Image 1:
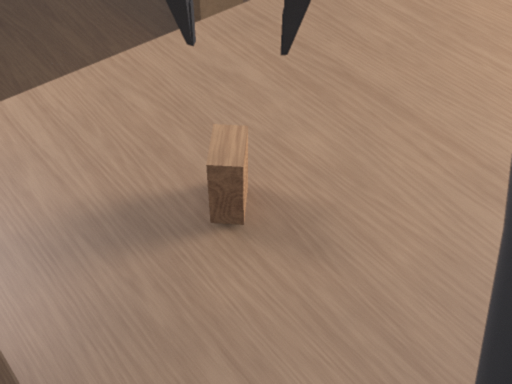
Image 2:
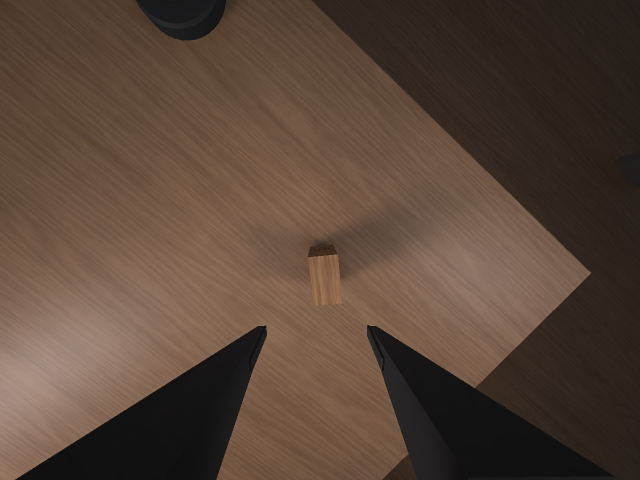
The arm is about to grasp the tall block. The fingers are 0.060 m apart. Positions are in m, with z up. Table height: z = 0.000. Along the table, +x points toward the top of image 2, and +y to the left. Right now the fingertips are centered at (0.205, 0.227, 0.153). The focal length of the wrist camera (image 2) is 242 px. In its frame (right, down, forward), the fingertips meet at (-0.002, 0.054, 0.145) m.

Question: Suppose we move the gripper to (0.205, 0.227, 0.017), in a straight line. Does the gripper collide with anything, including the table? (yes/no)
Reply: no

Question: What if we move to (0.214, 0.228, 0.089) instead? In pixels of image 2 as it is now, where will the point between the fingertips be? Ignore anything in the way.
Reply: (315, 284)

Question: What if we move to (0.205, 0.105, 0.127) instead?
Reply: (488, 312)

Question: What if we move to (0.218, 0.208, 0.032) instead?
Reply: (334, 264)

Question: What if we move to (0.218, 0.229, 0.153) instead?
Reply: (313, 309)

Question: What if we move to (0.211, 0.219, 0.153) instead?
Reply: (330, 321)

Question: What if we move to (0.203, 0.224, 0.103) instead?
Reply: (319, 302)

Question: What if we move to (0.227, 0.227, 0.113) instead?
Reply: (317, 276)

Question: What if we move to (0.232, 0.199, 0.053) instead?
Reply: (344, 255)
